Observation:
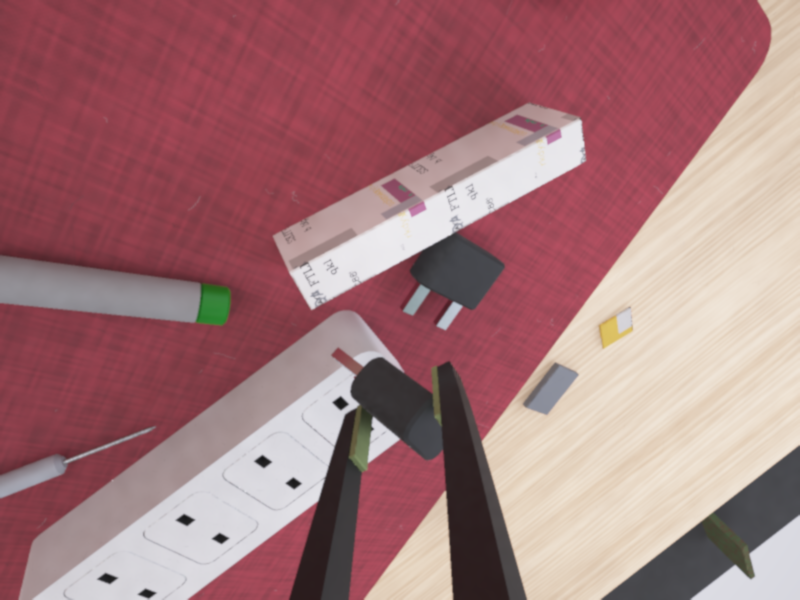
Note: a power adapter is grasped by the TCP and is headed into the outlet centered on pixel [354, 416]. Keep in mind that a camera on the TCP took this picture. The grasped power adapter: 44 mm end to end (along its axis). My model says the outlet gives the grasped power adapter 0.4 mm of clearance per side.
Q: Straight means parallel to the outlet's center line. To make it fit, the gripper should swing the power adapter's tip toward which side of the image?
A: Right
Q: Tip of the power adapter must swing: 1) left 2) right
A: 2
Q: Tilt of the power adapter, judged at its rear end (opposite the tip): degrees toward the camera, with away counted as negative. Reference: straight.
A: -15°
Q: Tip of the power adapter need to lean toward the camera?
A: No
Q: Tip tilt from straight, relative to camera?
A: 15° toward the camera.
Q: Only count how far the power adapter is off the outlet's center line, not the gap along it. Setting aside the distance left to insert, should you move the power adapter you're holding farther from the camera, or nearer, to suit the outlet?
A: Farther
